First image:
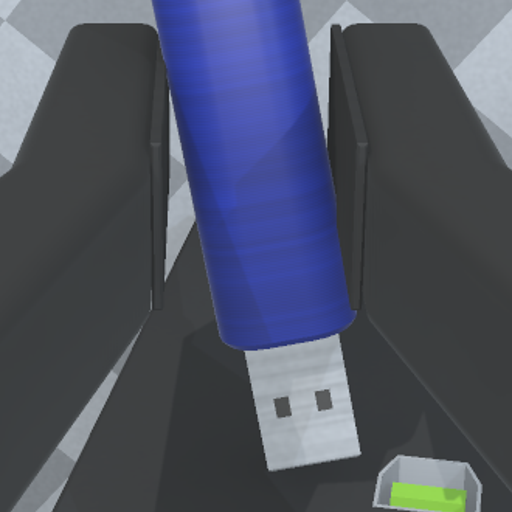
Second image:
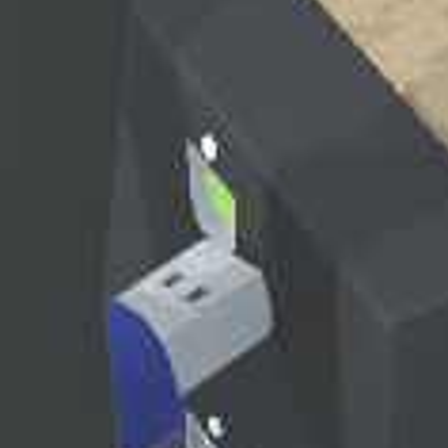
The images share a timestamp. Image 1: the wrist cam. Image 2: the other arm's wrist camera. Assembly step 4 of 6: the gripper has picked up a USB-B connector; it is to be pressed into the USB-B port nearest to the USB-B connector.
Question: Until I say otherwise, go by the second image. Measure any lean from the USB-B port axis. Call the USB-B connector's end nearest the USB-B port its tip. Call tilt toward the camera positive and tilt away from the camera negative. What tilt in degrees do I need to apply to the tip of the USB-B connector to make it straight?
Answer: +5°
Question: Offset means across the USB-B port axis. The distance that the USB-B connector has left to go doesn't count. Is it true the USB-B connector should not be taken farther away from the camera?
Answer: No
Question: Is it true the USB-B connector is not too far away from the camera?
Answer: Yes
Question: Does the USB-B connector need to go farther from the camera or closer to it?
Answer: Farther from the camera, by 7.1 mm.
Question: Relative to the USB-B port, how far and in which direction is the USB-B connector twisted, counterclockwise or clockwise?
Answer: It's twisted 11° counterclockwise.
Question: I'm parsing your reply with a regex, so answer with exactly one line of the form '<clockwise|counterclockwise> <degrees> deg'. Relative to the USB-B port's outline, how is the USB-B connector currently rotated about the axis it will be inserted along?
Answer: counterclockwise 11 deg
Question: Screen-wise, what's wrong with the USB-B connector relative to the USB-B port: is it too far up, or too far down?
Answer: It's too far down on the screen.
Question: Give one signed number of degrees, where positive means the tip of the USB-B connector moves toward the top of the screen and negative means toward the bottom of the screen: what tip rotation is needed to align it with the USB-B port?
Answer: -13
